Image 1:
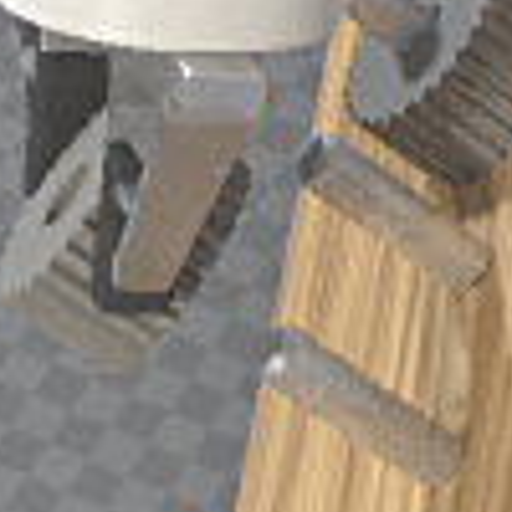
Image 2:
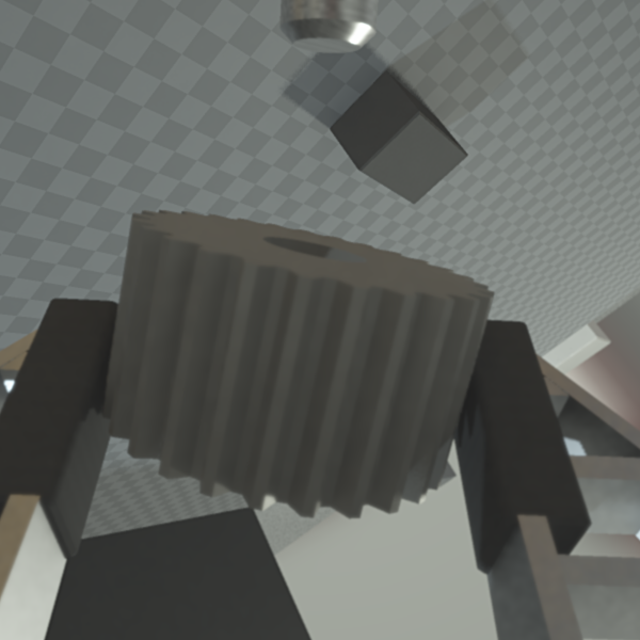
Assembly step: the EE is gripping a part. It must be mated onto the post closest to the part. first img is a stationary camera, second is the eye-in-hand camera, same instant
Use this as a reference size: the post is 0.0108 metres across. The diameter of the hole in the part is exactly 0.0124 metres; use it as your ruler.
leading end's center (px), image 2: x=315, y=249
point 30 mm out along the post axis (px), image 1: x=133, y=256
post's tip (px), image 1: x=269, y=347
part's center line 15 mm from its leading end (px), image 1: x=102, y=217
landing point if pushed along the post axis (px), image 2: x=326, y=41
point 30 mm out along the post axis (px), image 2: x=312, y=305
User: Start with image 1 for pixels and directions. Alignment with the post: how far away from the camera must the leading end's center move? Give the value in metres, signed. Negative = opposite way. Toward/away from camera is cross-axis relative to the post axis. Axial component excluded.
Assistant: 0.0003
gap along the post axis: 0.0228 m
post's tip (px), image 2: x=326, y=45
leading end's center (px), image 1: x=175, y=266
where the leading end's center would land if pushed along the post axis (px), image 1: x=277, y=335
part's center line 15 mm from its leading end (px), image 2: x=289, y=369
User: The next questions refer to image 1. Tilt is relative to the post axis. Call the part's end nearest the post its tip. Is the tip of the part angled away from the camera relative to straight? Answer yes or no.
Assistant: no
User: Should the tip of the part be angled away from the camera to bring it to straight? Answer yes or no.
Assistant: yes
